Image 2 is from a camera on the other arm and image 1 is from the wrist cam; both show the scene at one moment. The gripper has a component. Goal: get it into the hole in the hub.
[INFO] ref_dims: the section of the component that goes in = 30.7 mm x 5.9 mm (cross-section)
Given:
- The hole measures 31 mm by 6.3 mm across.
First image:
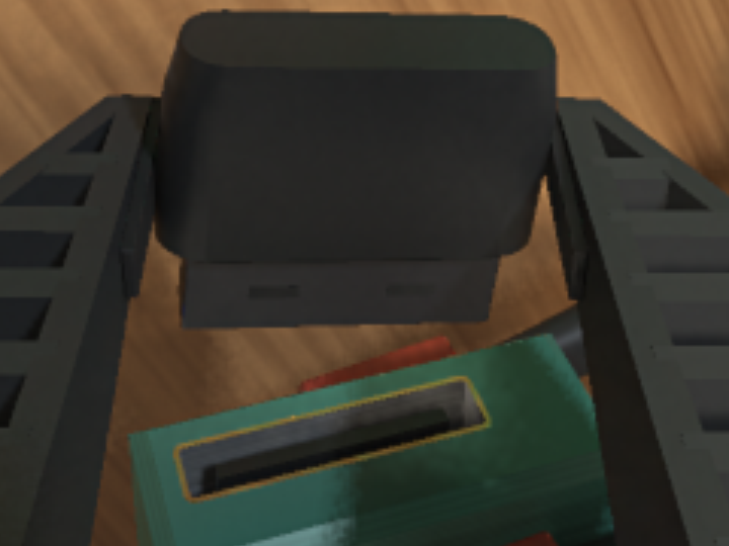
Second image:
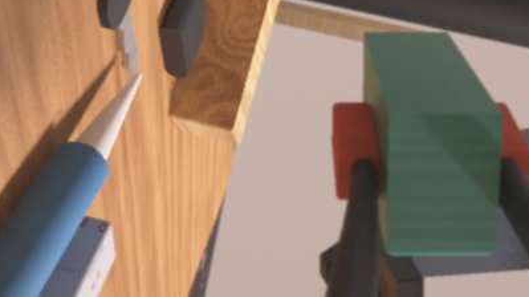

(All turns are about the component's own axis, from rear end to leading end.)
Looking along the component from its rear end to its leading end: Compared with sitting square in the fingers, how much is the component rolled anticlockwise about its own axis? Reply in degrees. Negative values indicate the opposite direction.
9
